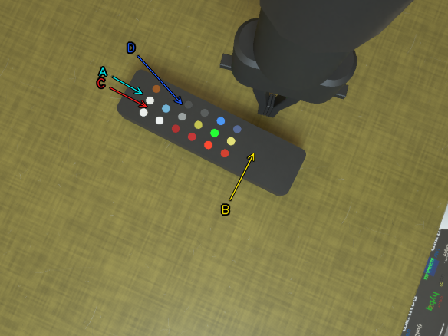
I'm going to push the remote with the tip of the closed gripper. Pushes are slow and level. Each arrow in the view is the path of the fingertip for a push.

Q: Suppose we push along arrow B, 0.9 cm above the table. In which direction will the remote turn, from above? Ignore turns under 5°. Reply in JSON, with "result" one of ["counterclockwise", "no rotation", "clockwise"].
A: {"result": "counterclockwise"}
